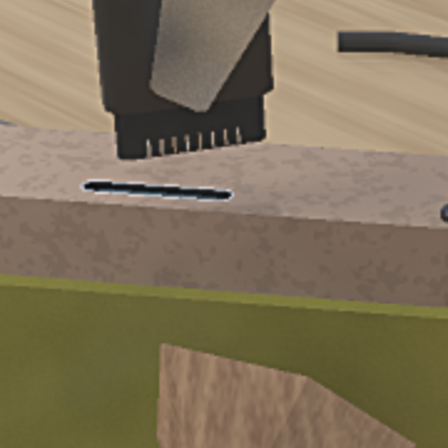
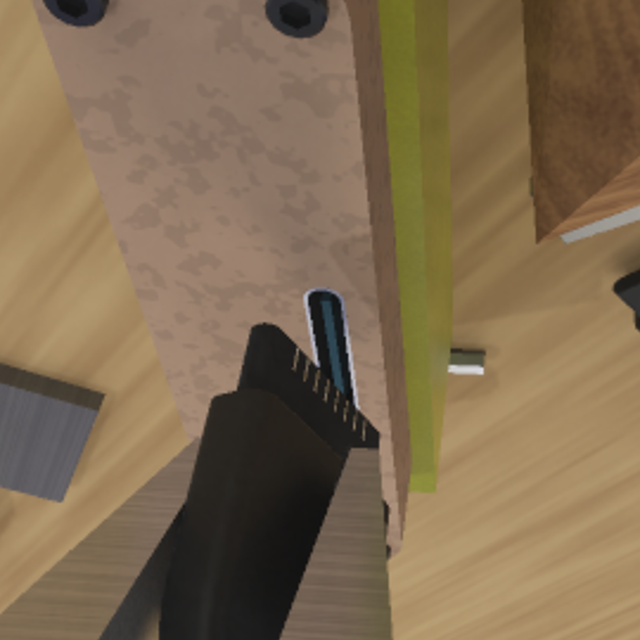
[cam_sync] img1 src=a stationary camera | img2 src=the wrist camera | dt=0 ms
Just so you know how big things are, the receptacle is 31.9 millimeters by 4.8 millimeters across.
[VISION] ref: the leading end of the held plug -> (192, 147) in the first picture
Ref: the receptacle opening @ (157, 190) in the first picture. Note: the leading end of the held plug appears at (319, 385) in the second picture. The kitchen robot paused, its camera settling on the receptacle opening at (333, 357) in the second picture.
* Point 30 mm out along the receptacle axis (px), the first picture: (151, 58)
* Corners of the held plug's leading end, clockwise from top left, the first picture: (117, 153), (261, 132), (266, 141), (121, 162)
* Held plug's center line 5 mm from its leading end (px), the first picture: (190, 125)
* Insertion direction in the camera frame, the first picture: [-0.02, 0.86, 0.52]
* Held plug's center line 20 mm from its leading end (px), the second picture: (297, 515)
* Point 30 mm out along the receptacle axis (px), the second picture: (297, 536)
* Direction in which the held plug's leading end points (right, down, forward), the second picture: [0.03, -0.76, 0.64]
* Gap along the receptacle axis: 10.9 mm
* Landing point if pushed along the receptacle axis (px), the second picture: (332, 325)
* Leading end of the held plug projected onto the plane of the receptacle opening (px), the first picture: (193, 194)

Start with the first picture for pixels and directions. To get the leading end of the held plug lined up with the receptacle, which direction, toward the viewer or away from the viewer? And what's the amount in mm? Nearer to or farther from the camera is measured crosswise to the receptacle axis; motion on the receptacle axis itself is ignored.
2.4 mm away

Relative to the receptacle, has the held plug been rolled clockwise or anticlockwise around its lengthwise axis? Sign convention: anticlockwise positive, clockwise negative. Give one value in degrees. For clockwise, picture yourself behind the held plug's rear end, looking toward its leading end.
24.0

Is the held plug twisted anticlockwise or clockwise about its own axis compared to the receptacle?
Anticlockwise

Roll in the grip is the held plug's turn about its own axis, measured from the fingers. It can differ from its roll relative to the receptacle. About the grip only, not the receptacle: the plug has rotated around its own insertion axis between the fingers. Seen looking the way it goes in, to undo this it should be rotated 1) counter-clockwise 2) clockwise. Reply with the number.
2

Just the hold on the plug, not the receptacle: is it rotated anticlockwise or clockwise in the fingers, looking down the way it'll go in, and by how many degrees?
Anticlockwise, 23.9°

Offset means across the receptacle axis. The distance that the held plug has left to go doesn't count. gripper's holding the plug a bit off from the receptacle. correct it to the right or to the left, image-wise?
to the left

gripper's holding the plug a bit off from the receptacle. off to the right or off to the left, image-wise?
to the right

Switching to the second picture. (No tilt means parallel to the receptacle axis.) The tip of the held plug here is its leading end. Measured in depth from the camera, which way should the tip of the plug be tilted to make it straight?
Away from the camera
